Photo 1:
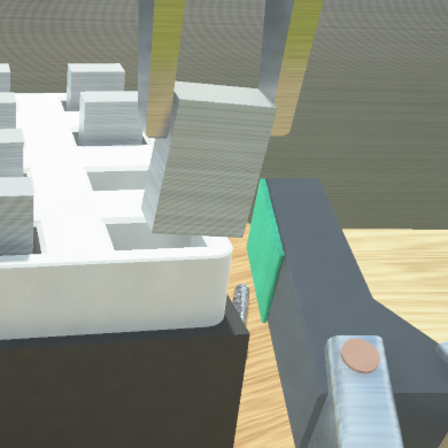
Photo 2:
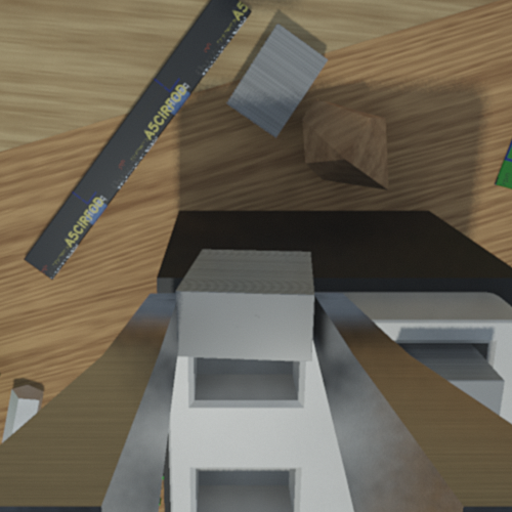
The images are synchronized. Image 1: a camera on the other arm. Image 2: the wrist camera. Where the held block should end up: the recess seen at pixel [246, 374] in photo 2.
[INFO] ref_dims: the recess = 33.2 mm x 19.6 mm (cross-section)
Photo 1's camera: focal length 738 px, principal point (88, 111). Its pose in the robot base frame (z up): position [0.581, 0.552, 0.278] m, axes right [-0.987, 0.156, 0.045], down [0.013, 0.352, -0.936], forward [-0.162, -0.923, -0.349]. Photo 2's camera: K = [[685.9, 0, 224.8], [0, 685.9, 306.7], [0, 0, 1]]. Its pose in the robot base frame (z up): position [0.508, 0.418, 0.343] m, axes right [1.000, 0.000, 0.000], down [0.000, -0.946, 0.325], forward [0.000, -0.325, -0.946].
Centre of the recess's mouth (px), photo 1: (156, 231)
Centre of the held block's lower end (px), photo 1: (190, 223)
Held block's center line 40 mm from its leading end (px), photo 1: (220, 97)
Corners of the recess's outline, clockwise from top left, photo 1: (105, 219), (193, 216), (209, 244), (115, 248)
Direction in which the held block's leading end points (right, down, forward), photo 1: [-0.15, 0.92, 0.37]
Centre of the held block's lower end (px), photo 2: (255, 277)
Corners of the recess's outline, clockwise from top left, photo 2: (193, 345), (301, 345), (298, 402), (193, 402)
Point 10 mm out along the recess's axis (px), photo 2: (247, 388)
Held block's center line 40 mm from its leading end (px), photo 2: (244, 325)
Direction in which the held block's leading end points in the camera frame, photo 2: [0.10, -0.28, 0.95]
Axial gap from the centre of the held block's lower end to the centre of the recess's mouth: 25.2 mm
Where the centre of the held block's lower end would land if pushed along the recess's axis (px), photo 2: (252, 252)
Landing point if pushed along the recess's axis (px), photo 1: (183, 295)

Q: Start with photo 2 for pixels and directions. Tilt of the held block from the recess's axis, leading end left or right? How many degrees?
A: Right, 5.5°

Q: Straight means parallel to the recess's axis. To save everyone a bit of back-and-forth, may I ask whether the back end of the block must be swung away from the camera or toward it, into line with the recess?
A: Away

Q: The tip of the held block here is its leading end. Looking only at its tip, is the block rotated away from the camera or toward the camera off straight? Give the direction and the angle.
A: Away from the camera, 3.0°

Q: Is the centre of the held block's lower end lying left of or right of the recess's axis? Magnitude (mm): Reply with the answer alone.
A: Right, 5.2 mm

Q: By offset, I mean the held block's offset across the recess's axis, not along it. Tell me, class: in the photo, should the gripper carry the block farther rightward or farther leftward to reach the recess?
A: It should carry it farther leftward.

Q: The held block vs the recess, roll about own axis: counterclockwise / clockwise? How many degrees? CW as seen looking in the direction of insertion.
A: 0.0°

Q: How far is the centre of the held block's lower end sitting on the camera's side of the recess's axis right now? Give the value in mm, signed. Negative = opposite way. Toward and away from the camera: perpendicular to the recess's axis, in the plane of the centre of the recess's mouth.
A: 38.7

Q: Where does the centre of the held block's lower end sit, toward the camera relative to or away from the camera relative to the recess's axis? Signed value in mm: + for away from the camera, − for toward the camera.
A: -38.7
